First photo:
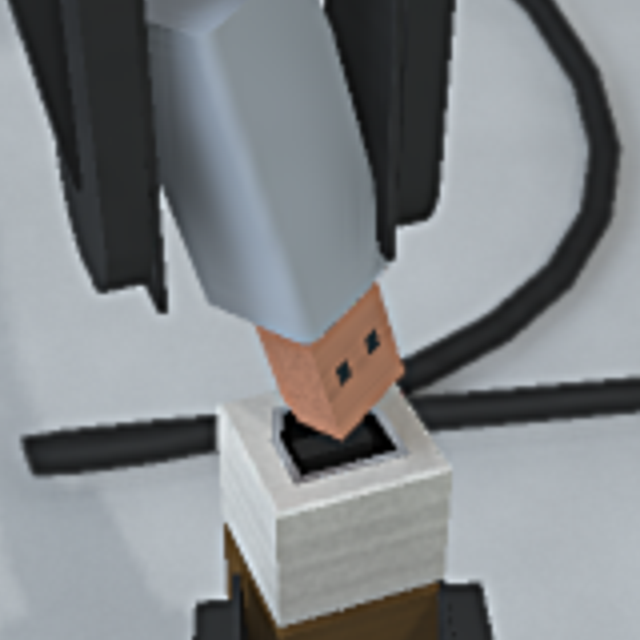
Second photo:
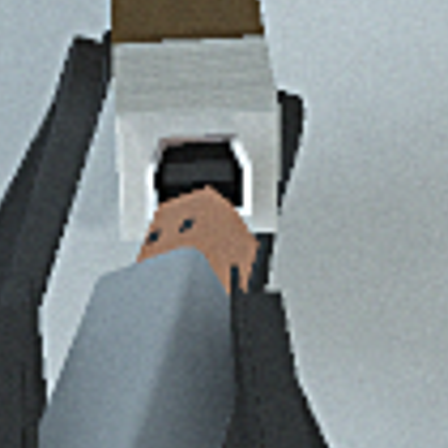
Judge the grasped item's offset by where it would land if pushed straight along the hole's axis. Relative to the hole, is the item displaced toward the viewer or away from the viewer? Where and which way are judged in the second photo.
Away from the viewer
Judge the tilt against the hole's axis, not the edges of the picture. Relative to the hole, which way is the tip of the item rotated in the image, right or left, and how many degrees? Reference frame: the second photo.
Right, 15 degrees
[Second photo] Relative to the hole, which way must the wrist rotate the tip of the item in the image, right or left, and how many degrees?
Left, 15 degrees
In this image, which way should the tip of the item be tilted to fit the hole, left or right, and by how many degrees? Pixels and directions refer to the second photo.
Left, 15 degrees
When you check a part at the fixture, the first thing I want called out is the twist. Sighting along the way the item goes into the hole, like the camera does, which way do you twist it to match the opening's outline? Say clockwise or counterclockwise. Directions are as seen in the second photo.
clockwise
